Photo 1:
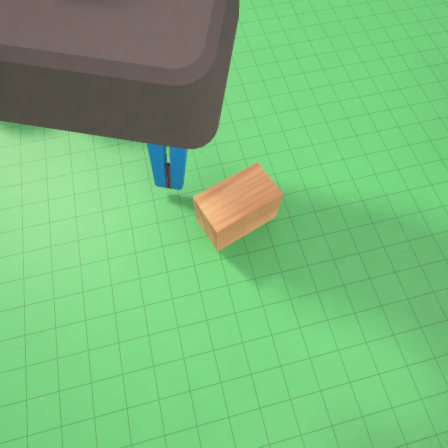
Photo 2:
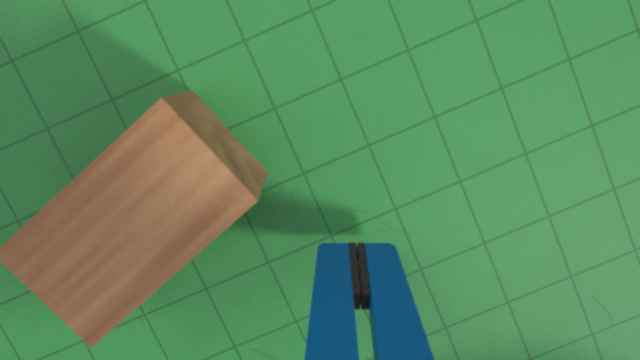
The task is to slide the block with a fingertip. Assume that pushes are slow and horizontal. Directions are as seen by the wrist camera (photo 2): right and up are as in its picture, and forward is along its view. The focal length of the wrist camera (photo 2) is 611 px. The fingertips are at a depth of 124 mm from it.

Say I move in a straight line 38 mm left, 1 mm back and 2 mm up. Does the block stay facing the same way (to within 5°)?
No.

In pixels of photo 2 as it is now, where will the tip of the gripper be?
(168, 242)

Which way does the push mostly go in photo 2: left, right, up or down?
left
